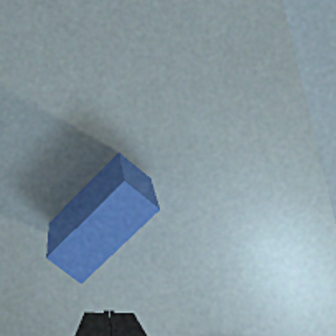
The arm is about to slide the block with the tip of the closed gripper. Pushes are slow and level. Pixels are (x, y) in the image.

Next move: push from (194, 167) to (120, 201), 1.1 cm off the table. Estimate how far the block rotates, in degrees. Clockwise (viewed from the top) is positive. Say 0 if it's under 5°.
0
